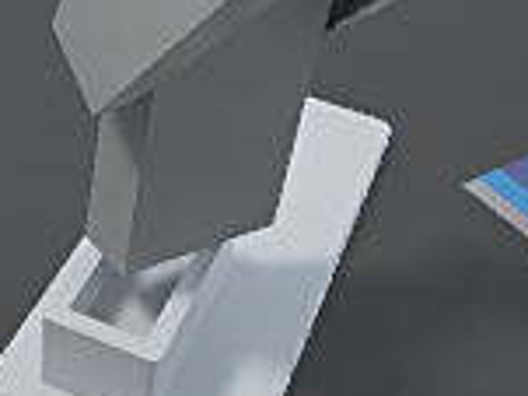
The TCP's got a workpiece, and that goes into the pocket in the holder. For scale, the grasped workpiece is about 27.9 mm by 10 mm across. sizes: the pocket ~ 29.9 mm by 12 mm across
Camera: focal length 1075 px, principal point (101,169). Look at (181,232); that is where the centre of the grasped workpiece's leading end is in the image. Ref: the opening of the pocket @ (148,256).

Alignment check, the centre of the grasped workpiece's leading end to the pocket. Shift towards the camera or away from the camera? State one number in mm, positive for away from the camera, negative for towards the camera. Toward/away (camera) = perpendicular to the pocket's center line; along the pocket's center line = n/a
-4.0

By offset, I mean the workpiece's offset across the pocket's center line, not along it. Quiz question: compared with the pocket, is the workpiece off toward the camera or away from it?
Away from it

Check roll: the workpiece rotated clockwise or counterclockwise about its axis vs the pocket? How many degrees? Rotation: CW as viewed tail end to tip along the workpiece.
Clockwise, 33°

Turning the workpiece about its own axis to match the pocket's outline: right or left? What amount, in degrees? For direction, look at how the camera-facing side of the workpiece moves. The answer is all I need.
Right, 33°

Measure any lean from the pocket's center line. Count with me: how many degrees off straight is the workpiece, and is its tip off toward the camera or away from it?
6 degrees, toward the camera.

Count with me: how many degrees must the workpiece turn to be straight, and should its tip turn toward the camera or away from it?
6 degrees, away from the camera.

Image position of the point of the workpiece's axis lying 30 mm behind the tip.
(216,55)

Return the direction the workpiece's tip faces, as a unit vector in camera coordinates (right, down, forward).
[-0.11, 0.82, 0.57]

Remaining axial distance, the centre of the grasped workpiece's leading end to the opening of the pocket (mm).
2.1 mm

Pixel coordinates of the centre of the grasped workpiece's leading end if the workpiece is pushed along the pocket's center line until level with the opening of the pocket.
(179,242)
